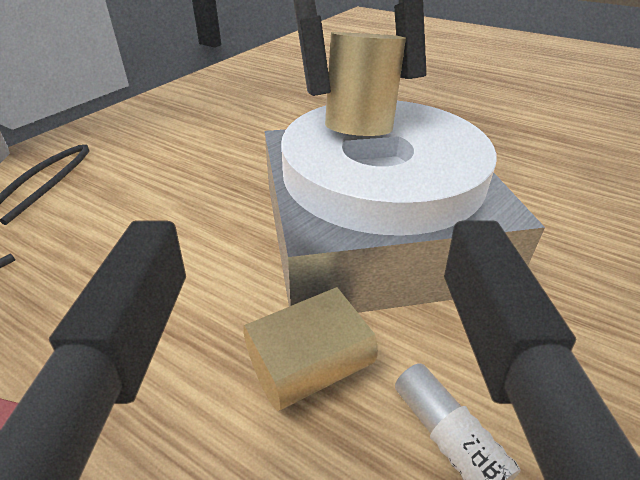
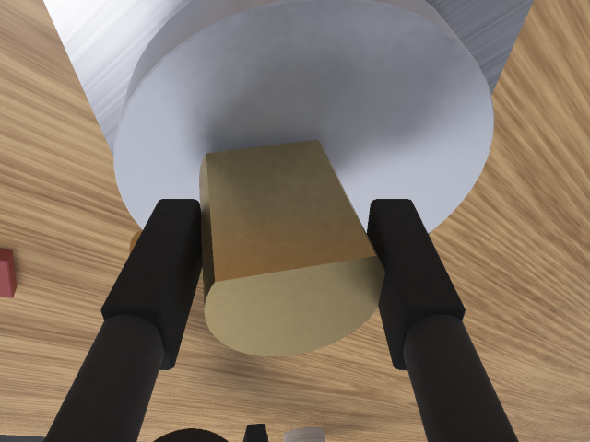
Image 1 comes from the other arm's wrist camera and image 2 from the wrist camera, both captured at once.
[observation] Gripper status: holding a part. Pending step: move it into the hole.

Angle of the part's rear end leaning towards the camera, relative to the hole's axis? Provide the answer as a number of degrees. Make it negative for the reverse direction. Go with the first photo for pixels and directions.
-11
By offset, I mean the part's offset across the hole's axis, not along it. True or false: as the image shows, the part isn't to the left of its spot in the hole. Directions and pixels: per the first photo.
False
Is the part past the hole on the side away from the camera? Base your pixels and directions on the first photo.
Yes
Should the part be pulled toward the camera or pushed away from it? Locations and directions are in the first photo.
pulled
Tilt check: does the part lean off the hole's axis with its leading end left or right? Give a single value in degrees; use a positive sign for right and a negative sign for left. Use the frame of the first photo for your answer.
-1
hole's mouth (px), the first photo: (377, 148)
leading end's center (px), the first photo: (358, 126)
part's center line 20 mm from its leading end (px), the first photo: (362, 86)
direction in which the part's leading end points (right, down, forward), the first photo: [-0.06, 0.87, 0.49]
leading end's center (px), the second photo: (265, 178)
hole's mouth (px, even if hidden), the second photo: (285, 204)
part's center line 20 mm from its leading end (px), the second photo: (277, 226)
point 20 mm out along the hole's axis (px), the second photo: (293, 257)
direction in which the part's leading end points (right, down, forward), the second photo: [-0.19, -0.63, 0.75]
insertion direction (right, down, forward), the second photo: [-0.11, -0.77, 0.63]
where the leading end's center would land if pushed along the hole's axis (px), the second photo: (264, 167)
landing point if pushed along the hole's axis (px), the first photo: (358, 134)
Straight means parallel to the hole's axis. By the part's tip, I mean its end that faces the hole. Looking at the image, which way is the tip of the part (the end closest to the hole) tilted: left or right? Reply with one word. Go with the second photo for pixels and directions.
left
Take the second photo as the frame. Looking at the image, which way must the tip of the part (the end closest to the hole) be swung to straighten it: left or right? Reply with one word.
right
